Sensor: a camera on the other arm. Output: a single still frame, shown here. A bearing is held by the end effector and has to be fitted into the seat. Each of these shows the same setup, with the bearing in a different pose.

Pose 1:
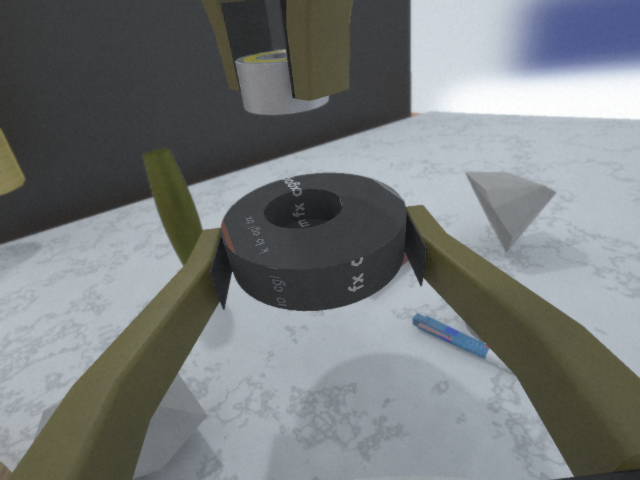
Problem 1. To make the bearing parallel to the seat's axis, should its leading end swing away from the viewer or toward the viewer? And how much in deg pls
Toward, 2°

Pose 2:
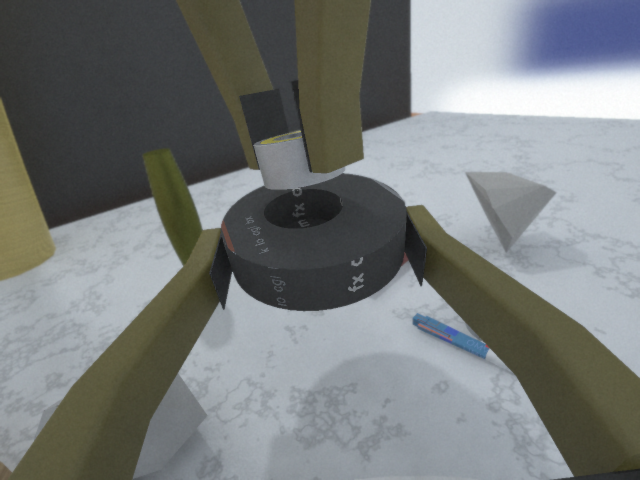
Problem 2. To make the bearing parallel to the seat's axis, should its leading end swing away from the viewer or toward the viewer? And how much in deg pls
Away, 12°

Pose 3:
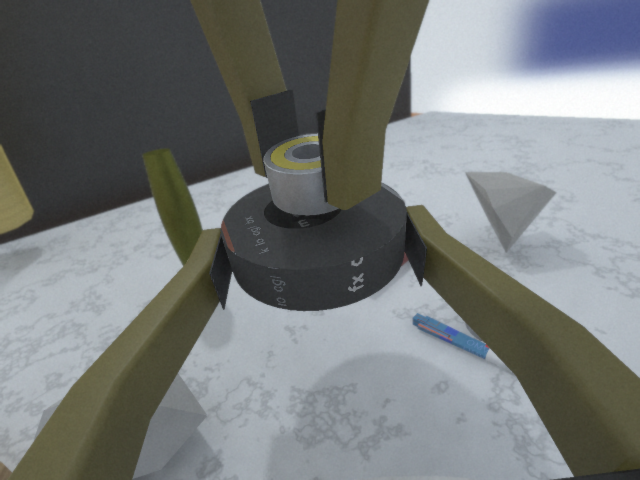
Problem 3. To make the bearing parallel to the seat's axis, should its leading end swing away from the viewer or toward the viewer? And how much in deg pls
Toward, 4°

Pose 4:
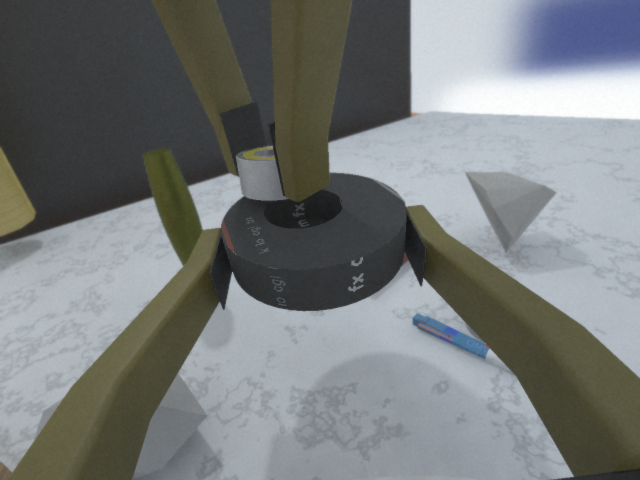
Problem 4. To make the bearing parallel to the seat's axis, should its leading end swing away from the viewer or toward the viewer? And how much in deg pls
Away, 8°

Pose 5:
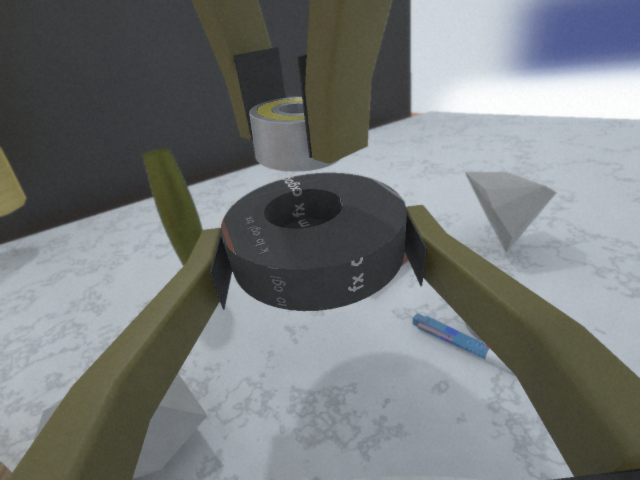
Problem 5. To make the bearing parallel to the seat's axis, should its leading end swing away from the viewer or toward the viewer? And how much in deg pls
Toward, 2°

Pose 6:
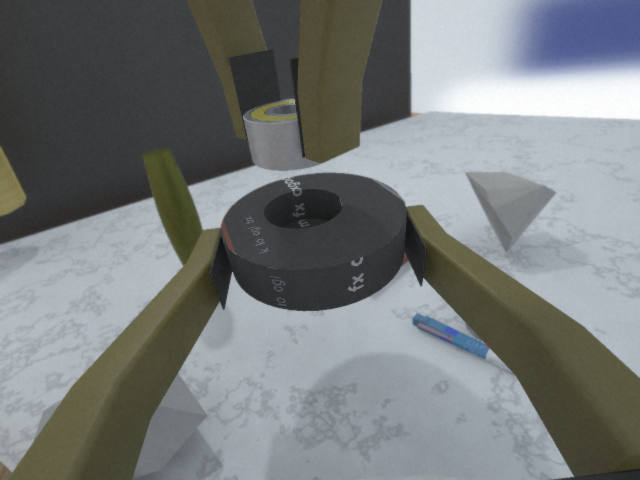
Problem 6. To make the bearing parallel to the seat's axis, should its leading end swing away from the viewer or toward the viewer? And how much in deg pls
0°

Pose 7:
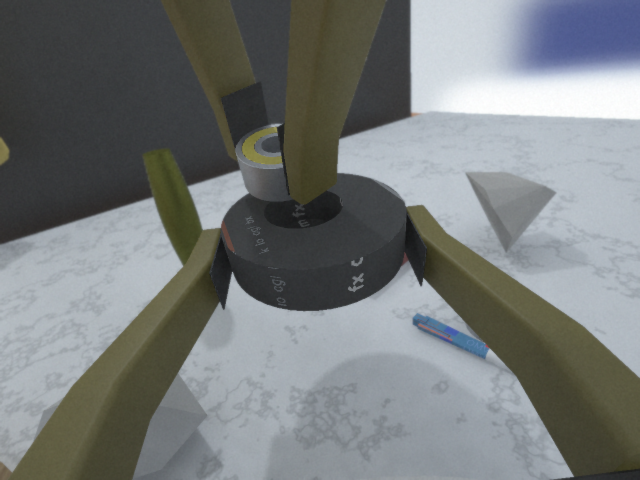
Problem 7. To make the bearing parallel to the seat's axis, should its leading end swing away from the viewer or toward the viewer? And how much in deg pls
Toward, 13°

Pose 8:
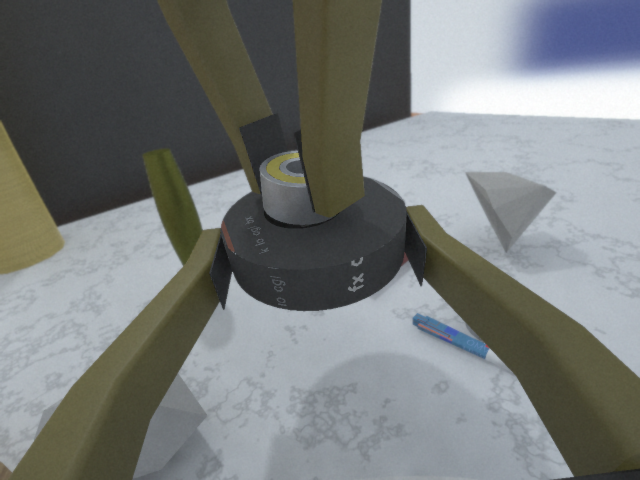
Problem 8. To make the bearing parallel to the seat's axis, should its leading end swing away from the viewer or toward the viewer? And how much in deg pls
Toward, 3°
